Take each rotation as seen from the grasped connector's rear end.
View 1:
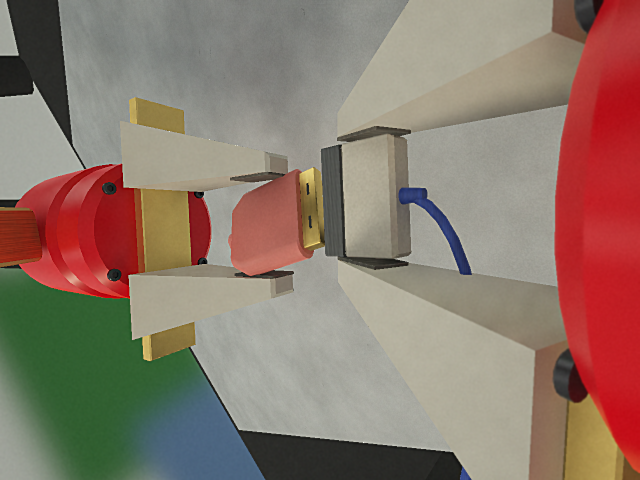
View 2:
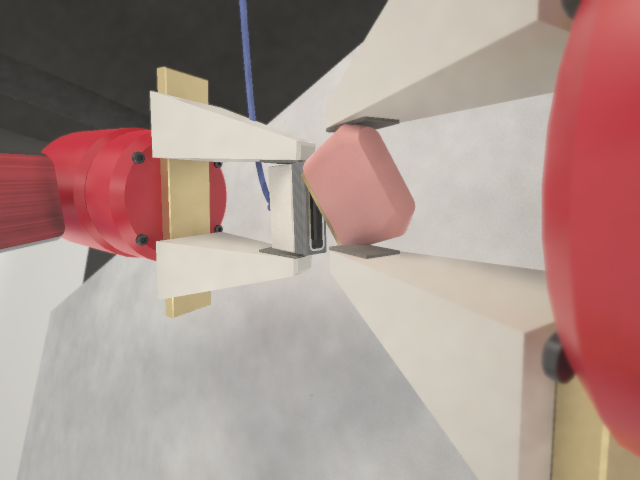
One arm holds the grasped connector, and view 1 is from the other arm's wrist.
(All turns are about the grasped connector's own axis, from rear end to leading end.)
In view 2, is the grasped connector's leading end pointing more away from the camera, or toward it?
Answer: Away

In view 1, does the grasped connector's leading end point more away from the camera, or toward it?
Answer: Toward

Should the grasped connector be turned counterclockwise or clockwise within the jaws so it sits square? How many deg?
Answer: Clockwise, 22°

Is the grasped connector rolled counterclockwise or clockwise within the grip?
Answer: Counterclockwise
